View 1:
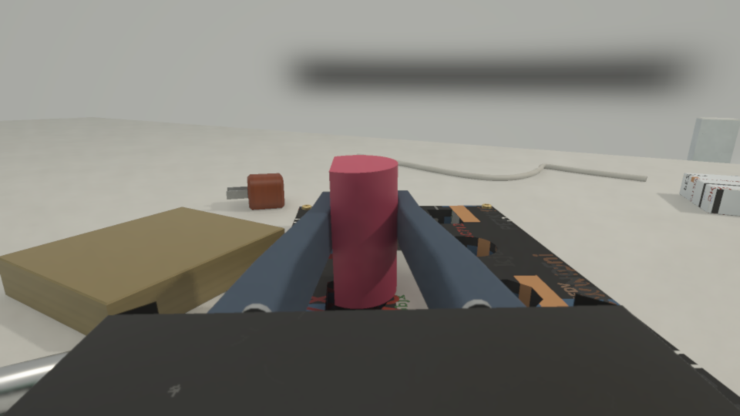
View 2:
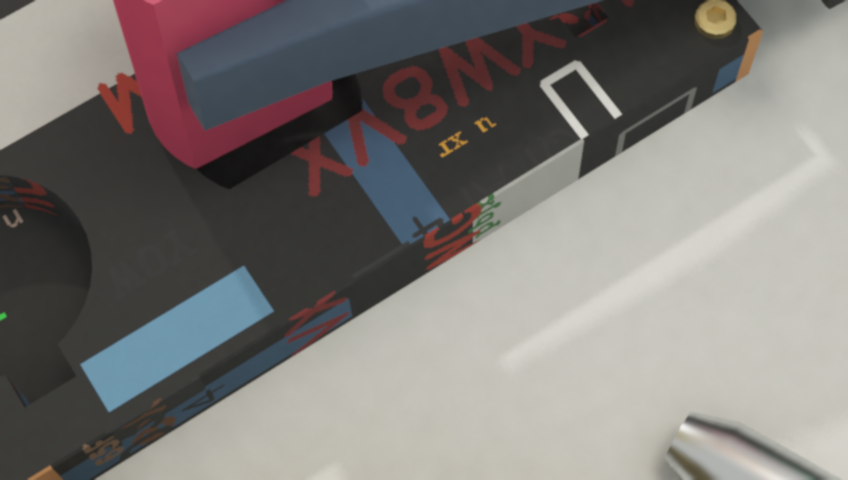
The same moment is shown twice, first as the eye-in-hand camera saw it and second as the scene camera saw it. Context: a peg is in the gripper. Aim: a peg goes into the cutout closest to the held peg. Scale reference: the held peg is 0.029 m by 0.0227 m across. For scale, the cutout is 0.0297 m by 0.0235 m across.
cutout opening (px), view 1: [348, 296]
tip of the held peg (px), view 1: [358, 287]
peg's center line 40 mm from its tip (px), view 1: [356, 186]
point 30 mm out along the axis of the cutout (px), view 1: [348, 220]
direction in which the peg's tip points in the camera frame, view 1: [0.01, 0.95, 0.32]
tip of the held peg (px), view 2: [238, 92]
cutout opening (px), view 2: [267, 108]
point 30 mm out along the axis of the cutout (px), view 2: [242, 9]
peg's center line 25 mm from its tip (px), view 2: [224, 9]
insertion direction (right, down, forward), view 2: [0.03, 0.38, 0.92]
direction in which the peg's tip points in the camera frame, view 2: [-0.02, 0.38, 0.92]
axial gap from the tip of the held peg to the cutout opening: 2.3 mm
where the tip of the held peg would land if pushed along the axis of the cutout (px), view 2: [240, 99]
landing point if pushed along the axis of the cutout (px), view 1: [358, 292]

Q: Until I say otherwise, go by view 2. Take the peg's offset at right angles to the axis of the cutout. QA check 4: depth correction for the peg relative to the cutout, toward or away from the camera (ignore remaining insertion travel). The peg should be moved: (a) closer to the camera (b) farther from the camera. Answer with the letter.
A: a

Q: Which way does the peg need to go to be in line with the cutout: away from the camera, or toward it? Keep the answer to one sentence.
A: It needs to go toward the camera.

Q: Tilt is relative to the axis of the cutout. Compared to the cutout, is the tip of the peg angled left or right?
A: Left.

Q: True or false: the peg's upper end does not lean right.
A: false

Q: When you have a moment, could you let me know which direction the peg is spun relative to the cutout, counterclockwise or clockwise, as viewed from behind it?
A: Clockwise

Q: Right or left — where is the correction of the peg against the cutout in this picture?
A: Right

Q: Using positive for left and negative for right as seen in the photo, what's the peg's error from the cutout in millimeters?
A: +3.7 mm

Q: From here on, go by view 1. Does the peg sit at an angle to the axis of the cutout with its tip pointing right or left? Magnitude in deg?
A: right, 1°

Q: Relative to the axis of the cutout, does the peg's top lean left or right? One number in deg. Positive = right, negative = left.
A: -1
